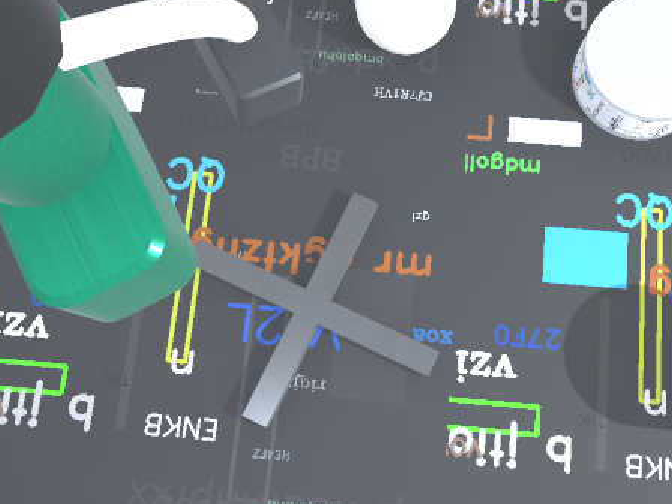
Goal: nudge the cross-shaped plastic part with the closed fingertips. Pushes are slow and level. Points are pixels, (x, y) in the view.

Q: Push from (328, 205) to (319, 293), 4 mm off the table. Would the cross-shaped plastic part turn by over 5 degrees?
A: Yes
